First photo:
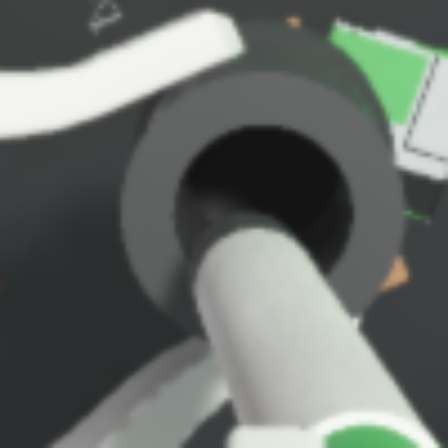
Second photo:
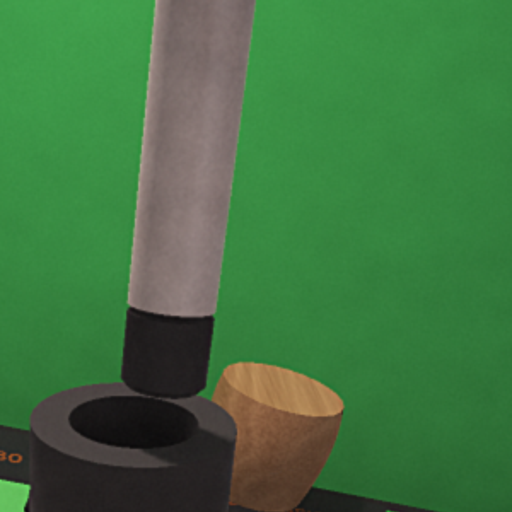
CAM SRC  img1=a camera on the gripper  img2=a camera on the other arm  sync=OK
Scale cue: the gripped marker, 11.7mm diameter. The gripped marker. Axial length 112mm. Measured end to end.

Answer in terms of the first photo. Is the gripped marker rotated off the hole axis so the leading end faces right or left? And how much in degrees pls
left, 6°
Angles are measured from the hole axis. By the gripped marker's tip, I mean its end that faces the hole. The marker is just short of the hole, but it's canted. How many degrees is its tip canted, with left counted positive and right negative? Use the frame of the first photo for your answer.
+6°
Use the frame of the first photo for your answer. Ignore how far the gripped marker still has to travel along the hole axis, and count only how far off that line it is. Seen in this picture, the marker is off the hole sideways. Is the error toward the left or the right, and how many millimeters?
Toward the left, 2 mm
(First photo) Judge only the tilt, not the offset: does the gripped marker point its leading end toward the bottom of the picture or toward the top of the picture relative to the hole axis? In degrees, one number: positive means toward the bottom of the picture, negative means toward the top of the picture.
0
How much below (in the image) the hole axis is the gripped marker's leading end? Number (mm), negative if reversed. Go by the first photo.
5
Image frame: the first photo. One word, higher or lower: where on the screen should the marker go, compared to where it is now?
higher
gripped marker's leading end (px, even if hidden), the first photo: [245, 268]
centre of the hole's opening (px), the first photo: [263, 213]
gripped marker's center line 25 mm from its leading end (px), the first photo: [270, 317]
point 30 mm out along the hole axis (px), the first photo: [263, 262]
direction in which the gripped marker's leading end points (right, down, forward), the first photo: [-0.16, -0.16, 0.97]
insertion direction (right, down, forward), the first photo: [-0.06, -0.15, 0.99]
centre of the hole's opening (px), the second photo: [134, 420]
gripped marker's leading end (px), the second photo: [162, 387]
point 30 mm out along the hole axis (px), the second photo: [146, 205]
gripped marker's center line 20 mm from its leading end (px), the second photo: [179, 238]
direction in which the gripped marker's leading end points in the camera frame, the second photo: [-0.10, 0.93, 0.34]
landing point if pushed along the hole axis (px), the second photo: [159, 431]
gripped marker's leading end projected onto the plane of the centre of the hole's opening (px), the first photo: [246, 257]
